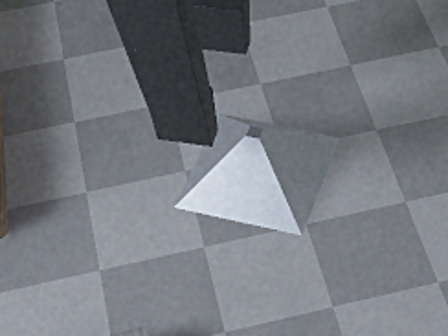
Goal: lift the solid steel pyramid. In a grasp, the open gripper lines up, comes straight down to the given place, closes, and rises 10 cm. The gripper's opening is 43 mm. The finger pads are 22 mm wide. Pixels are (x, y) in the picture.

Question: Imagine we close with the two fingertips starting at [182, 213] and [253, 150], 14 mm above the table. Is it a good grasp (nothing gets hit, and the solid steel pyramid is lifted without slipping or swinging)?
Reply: No.
